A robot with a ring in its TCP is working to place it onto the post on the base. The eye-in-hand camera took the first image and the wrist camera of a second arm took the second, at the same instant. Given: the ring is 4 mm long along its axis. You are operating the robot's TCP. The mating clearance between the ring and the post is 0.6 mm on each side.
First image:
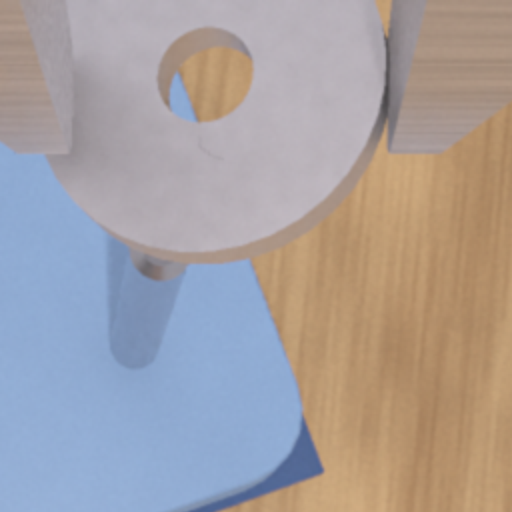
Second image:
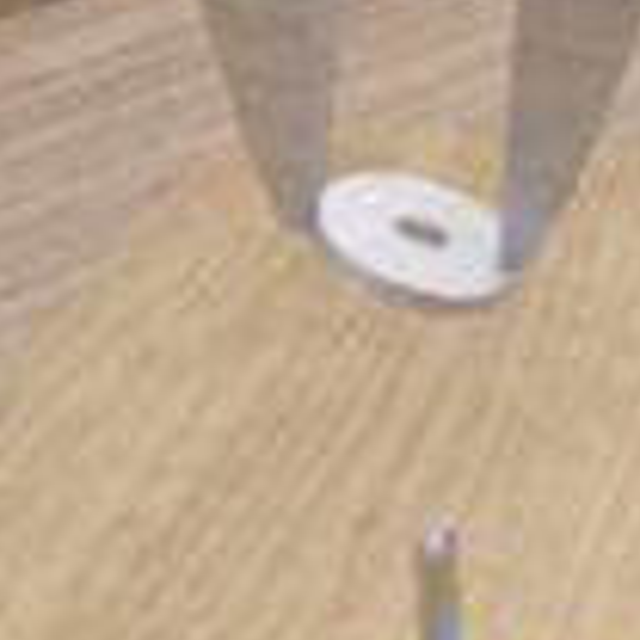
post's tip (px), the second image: (434, 529)
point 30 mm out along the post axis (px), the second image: (426, 370)
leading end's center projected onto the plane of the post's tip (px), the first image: (170, 249)
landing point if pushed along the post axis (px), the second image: (428, 528)
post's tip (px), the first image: (161, 247)
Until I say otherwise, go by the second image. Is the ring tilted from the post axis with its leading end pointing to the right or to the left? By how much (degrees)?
19.1° left
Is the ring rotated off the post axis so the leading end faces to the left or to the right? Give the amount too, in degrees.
19.1° left
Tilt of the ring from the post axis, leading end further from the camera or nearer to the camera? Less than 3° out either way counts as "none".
further
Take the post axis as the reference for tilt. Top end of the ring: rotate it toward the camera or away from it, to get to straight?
Away
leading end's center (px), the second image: (414, 255)
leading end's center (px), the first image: (216, 93)
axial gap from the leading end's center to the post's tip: 50.0 mm
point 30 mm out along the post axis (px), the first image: (183, 164)
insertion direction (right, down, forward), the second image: [0.04, 0.86, 0.50]
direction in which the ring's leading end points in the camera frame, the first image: [0.21, 0.11, 0.97]
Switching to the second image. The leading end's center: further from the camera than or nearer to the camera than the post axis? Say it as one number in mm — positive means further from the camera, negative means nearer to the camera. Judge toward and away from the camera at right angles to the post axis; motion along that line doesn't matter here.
0.4
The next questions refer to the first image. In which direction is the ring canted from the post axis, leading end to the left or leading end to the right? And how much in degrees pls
19.1° right
